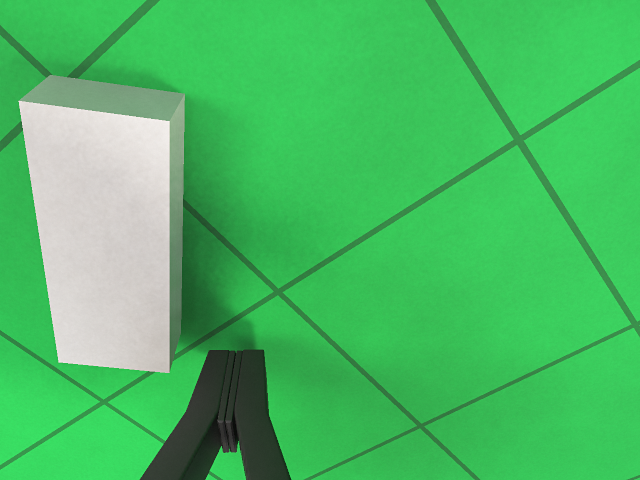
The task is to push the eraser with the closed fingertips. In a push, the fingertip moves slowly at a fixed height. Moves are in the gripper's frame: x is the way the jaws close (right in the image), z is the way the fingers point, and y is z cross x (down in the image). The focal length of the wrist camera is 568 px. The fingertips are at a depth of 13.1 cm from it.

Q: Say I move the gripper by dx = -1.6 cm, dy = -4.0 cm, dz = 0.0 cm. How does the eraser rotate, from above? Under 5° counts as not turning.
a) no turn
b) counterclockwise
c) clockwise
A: a

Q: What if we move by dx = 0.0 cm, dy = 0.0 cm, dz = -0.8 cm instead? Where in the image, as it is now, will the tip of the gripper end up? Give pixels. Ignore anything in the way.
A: (233, 393)

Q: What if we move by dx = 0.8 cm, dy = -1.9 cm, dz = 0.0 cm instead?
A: (269, 303)

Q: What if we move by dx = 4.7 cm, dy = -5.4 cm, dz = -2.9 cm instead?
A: (528, 238)
